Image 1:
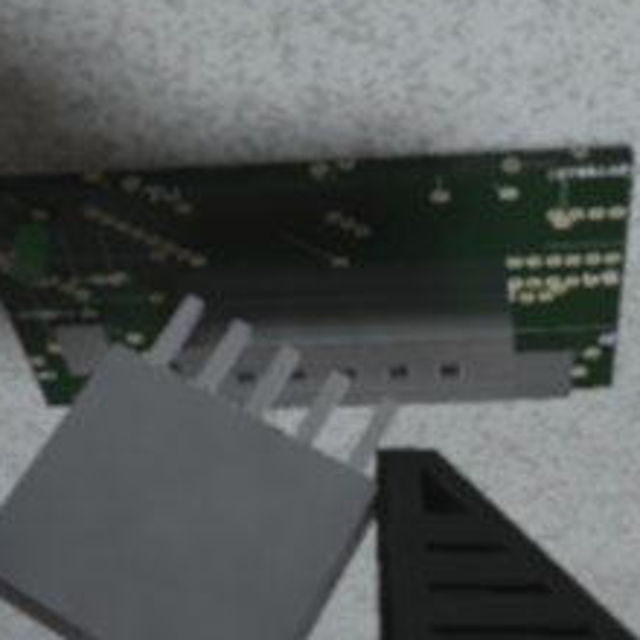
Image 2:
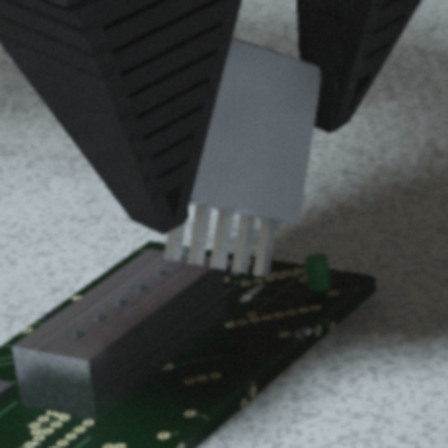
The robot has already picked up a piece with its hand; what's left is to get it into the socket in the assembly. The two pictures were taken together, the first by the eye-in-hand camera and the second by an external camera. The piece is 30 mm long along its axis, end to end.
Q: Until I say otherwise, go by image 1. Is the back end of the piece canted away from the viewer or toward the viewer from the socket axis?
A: away

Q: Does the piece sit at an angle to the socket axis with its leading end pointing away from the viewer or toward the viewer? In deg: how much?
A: toward, 4°

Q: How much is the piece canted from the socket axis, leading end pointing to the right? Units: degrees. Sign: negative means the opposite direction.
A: 29

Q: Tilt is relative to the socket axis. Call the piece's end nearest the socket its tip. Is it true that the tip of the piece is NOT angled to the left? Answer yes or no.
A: yes

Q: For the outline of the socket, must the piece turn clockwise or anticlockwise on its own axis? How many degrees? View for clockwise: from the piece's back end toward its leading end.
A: anticlockwise, 5°

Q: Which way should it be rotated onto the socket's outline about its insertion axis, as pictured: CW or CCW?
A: CCW

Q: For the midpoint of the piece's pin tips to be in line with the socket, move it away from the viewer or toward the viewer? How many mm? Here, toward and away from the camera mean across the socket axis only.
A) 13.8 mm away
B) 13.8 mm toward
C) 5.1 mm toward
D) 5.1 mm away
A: A

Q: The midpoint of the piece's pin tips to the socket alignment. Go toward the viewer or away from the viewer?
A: away
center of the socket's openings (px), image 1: [346, 375]
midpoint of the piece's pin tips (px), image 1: [292, 351]
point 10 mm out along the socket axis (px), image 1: [347, 469]
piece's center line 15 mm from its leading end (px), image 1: [203, 492]
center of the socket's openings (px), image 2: [120, 301]
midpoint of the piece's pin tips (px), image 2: [217, 268]
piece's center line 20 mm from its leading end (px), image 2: [239, 122]
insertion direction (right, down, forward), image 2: [0.09, 0.92, 0.39]
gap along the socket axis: 5.5 mm
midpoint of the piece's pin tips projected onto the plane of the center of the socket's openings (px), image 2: [222, 305]
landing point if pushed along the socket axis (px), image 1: [293, 299]
